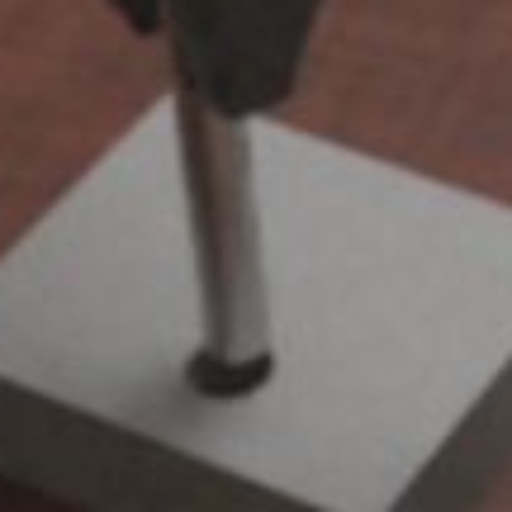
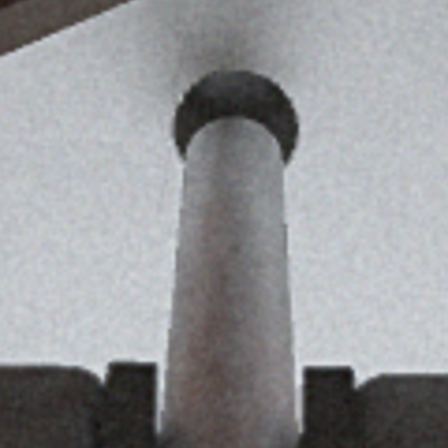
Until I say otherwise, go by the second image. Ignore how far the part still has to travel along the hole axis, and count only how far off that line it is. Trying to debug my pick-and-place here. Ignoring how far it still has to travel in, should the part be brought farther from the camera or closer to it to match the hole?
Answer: Closer

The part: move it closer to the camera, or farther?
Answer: Closer

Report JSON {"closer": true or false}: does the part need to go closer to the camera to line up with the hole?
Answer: {"closer": true}
